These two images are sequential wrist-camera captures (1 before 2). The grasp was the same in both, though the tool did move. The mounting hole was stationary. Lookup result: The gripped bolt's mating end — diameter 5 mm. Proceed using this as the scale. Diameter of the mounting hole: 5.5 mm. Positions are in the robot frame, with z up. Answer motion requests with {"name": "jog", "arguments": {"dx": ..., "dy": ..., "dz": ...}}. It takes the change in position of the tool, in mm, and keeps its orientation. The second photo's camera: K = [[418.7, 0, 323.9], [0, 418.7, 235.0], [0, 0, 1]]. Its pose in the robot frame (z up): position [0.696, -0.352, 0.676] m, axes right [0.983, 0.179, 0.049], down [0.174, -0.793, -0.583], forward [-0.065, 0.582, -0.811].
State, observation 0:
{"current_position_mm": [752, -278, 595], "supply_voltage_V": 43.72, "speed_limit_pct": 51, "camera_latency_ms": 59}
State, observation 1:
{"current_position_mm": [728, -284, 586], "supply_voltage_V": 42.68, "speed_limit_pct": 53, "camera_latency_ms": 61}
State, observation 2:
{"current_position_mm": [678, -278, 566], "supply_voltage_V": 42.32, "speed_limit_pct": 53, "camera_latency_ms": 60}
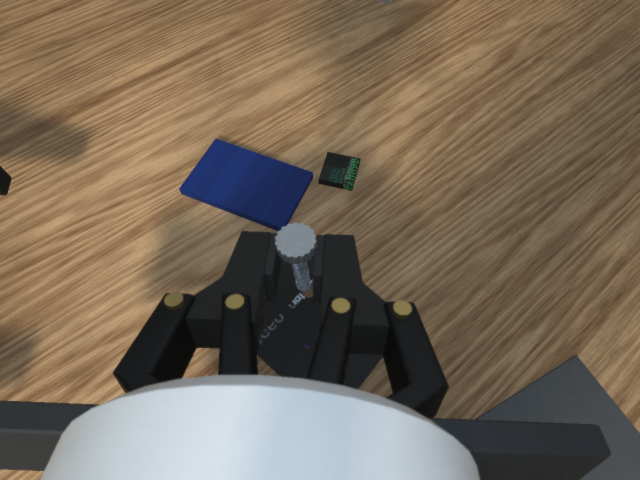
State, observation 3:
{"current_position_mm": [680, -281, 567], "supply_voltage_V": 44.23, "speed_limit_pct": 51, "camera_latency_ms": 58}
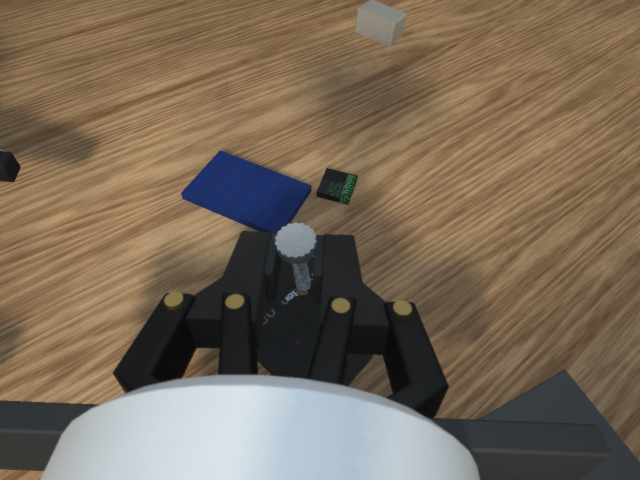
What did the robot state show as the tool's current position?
[680, -281, 567]
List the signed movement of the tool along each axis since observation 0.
[-72, -3, -28]
